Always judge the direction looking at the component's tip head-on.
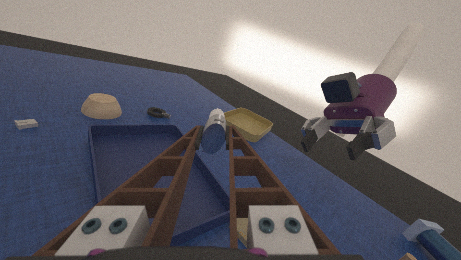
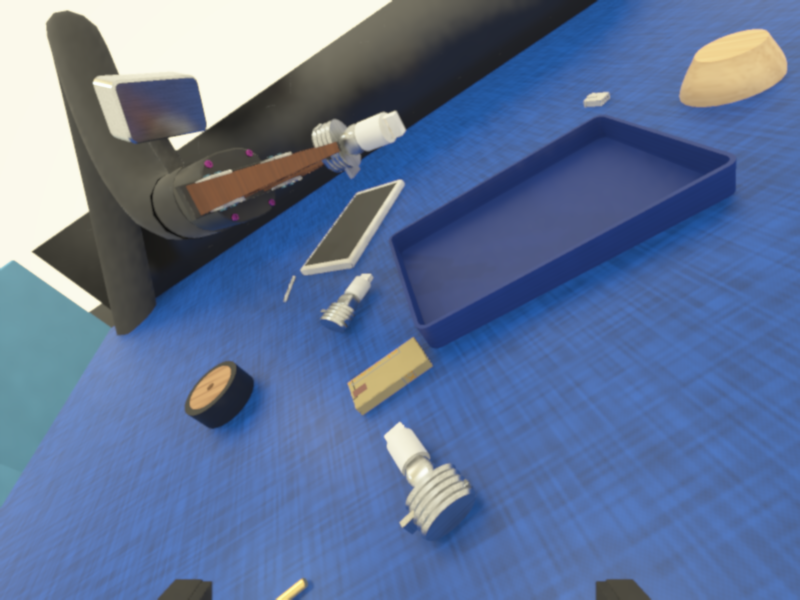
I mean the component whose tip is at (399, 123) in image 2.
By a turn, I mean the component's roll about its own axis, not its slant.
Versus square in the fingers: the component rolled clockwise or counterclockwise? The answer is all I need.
counterclockwise
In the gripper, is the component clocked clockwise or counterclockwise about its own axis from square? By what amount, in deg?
19 degrees counterclockwise
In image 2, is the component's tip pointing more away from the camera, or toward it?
toward
